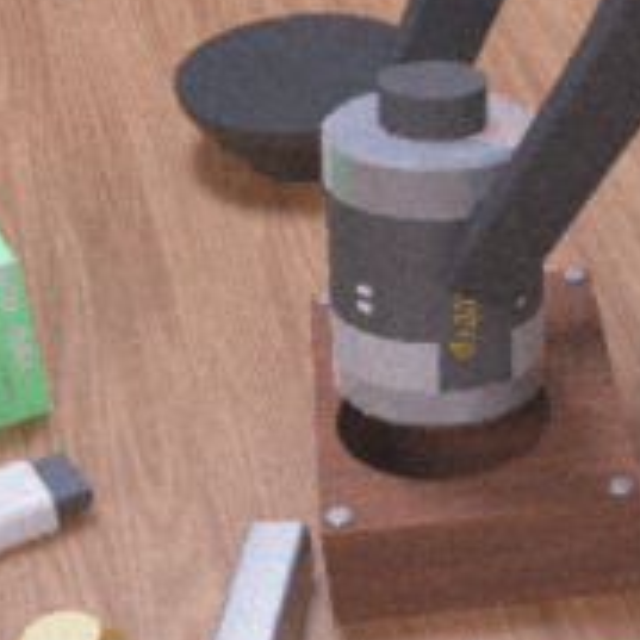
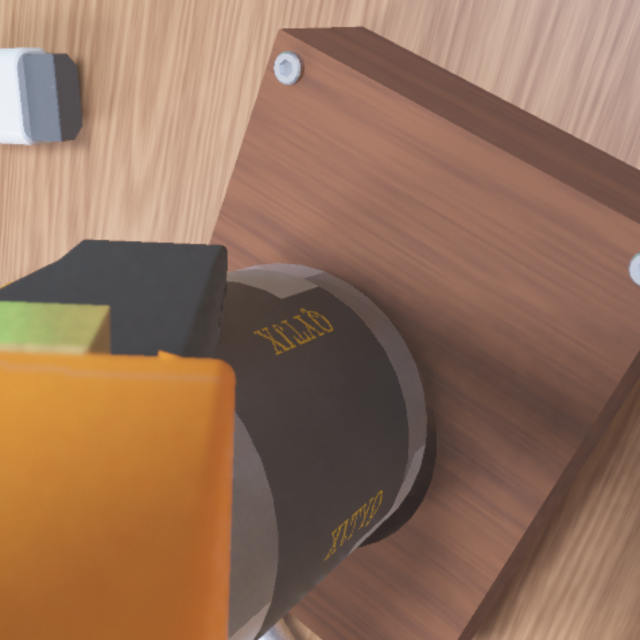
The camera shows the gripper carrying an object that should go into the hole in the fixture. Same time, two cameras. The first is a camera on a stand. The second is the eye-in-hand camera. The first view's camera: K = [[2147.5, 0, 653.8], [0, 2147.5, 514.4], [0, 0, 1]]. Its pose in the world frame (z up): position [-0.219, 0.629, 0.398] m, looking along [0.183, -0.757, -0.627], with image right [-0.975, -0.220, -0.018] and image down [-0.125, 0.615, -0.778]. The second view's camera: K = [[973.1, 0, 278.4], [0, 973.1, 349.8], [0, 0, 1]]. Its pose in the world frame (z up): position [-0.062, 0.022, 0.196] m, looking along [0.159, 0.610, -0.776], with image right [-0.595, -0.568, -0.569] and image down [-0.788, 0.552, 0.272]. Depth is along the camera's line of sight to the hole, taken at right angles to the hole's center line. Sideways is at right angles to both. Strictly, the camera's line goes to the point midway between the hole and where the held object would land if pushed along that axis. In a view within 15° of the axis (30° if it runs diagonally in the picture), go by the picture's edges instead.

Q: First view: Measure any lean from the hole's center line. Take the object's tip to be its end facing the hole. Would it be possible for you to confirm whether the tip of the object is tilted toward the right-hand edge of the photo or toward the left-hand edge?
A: It is tilted toward the left-hand edge.
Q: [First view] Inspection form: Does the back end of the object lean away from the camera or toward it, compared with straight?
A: The back end leans 8° away from the camera.
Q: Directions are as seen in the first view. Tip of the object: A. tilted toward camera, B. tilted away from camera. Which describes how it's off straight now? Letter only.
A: A
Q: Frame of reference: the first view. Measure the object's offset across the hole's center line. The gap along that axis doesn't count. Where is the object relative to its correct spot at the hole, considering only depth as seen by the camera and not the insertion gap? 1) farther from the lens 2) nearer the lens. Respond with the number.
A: 1
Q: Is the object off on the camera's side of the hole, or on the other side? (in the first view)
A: the other side
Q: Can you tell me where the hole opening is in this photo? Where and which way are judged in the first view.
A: (443, 414)
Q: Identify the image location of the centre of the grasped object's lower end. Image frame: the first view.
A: (438, 380)
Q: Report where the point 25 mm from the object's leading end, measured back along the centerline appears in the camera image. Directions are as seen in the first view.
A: (437, 301)
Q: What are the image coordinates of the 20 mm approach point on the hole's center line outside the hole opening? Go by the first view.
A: (438, 357)
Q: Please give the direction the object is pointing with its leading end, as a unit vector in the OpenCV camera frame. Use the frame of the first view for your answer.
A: [-0.03, 0.86, 0.51]
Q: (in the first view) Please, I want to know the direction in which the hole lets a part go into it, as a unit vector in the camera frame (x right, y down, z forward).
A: [0.02, 0.78, 0.63]
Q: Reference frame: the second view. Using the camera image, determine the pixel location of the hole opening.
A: (305, 415)
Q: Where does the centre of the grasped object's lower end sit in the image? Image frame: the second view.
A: (292, 405)
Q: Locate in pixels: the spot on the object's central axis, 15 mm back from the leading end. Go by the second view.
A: (257, 425)
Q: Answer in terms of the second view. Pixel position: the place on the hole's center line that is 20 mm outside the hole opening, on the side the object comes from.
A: (251, 447)
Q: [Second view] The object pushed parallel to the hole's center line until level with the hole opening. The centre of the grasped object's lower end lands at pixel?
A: (313, 393)
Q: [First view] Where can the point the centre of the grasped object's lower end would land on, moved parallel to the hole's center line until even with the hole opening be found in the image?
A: (441, 403)
